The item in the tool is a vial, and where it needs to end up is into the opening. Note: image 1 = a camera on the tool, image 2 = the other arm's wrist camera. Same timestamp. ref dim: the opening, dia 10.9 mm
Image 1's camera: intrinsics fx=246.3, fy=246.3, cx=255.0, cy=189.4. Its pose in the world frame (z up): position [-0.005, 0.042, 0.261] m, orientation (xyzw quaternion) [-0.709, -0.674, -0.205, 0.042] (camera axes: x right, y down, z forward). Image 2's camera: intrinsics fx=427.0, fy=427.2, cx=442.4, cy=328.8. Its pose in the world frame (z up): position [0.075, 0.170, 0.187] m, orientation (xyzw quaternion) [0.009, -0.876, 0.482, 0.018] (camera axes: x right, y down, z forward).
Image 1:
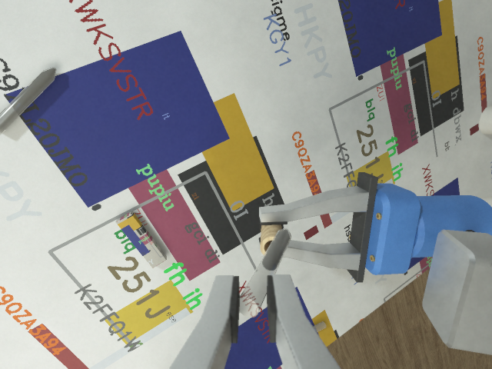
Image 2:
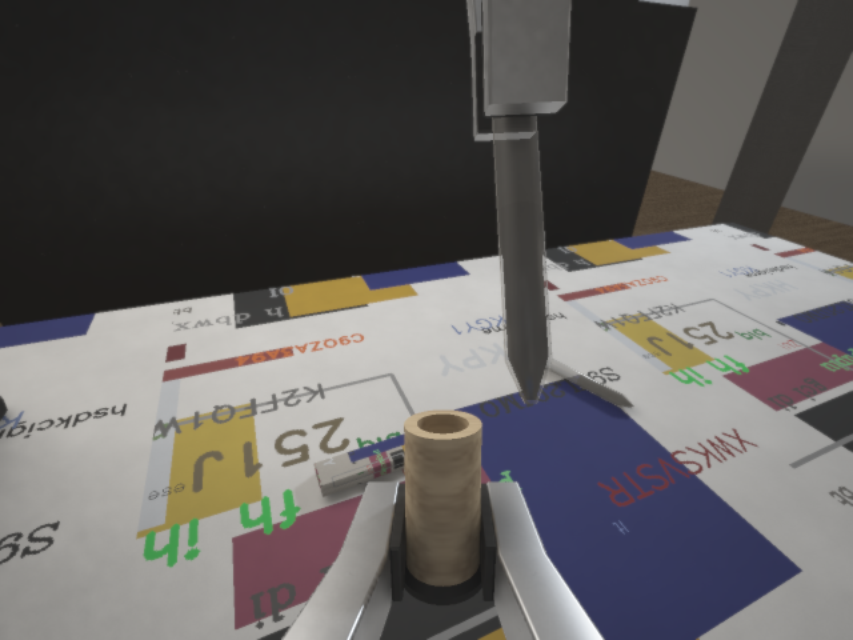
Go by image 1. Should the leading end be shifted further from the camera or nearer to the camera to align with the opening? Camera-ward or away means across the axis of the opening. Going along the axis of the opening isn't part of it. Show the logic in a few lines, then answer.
Image 1: leading end at (286, 230), opening at (272, 247)
Image 2: leading end at (530, 403), opening at (442, 423)
Let g be the gap along the axis, d the offset away from image 1's camera, and s the offset to the right in image 1
s ≈ 10.5 mm
In image 1 it looks -10.5 mm out along the axis: 0.48 g + 0.87 d - 0.06 s = -10.5
In image 2 it looks 3.5 mm out along the axis: 0.93 g - 0.05 d - 0.37 s = 3.5
Solving: g = 7.1 mm, d = -15.3 mm
Answer: Further
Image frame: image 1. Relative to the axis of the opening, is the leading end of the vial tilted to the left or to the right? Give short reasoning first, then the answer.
Leading end at (286, 230)
50 mm back along its center line: (262, 278)
If it were straight, that would be at (295, 279)
The difference has a component of 33.4 px to the left
At about 2.29 px/mm, that's 33.4 / 2.29 = 14.6 mm
Its tail end leans asin(14.6 / 50) = 17° that way, so its leading end points to the right
Answer: Right
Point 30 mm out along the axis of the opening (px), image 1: (273, 274)
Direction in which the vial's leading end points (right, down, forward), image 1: [0.33, -0.28, 0.90]
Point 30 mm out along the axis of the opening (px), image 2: (442, 279)
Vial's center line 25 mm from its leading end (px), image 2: (523, 274)
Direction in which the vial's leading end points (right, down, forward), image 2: [0.03, 0.99, -0.13]
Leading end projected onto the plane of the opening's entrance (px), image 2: (529, 440)
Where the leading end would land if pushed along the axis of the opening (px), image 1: (285, 225)
